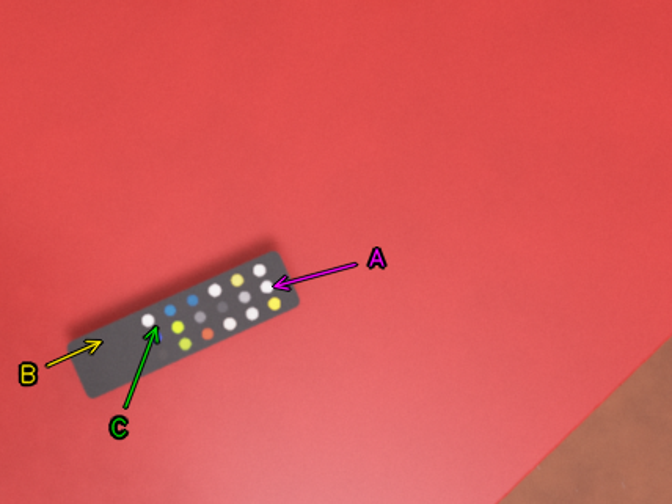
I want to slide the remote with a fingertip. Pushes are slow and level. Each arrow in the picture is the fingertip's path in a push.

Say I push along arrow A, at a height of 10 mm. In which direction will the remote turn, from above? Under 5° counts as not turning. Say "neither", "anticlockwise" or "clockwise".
neither
